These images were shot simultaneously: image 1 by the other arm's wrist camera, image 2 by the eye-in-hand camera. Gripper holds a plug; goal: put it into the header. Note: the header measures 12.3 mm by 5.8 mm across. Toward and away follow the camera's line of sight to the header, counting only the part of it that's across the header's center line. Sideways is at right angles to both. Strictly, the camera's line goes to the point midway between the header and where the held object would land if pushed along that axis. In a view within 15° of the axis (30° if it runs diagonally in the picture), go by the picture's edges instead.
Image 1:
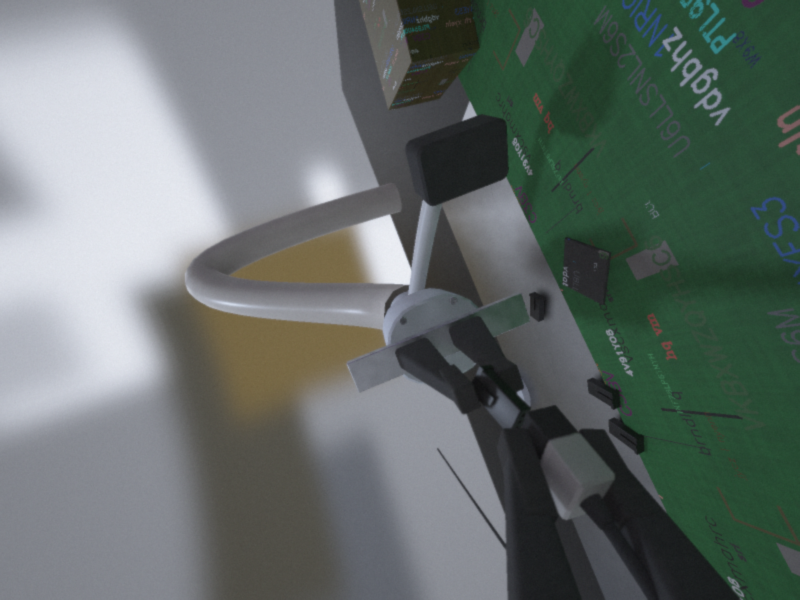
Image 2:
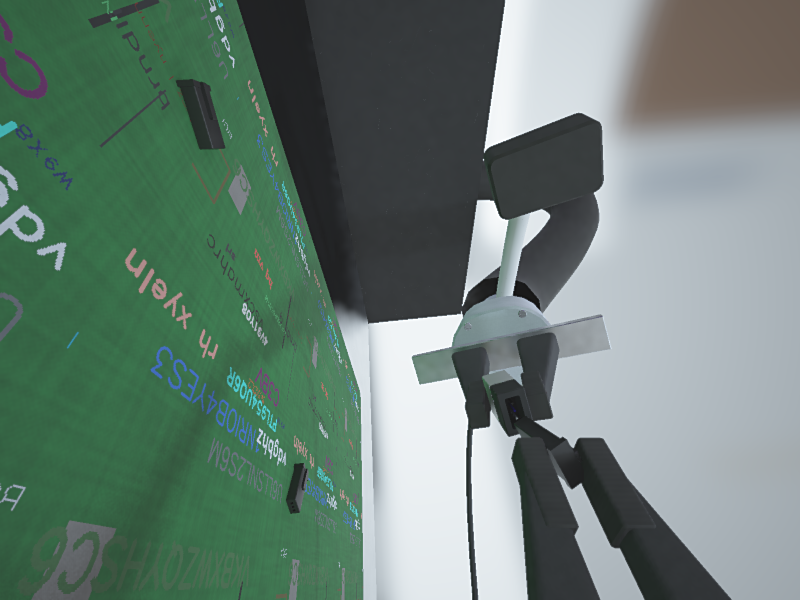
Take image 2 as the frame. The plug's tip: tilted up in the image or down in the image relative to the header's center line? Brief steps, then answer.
Tip at (527, 433)
20 mm back along its center line: (563, 460)
If it were straight, that would be at (552, 465)
The difference has a component of 4.2 px up in the image
At about 3.27 px/mm, that's 4.2 / 3.27 = 1.3 mm
Its rear end leans asin(1.3 / 20) = 4° that way, so its tip points down in the image
Final answer: down

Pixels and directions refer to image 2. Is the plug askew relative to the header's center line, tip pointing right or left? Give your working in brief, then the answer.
Tip at (527, 433)
20 mm back along its center line: (563, 460)
If it were straight, that would be at (552, 465)
The difference has a component of 11.6 px right
At about 3.41 px/mm, that's 11.6 / 3.41 = 3.4 mm
Its rear end leans asin(3.4 / 20) = 10° that way, so its tip points left
Final answer: left

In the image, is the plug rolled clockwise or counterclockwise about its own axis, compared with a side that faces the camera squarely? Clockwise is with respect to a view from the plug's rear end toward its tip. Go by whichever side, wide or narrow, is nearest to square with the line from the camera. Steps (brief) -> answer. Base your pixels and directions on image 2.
Across its tip, its midline runs from (521, 437) to (533, 428)
Square to the camera, that would run from (522, 439) to (531, 426)
So it's rolled about 23° clockwise
Final answer: clockwise

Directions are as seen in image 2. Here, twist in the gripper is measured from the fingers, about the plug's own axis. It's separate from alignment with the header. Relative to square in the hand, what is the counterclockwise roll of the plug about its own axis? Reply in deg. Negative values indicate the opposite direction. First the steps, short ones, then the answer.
Across its tip, its midline runs from (521, 437) to (533, 428)
Square in the fingers, that would run from (520, 433) to (534, 432)
So it's rolled about 30° counterclockwise
Final answer: 30

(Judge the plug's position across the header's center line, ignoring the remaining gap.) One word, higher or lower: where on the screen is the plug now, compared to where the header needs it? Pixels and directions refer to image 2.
lower

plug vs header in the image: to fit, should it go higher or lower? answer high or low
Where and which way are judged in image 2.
high

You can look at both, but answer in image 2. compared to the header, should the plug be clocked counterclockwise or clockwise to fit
clockwise

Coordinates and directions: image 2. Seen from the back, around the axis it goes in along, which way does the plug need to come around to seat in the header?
Clockwise
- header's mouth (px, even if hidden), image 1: (535, 425)
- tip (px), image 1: (519, 421)
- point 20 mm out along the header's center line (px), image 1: (502, 381)
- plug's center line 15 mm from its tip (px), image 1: (492, 391)
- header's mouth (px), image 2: (516, 412)
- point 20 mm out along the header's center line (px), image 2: (537, 438)
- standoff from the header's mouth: 5.9 mm
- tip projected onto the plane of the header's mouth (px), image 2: (521, 425)
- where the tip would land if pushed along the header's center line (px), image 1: (529, 436)
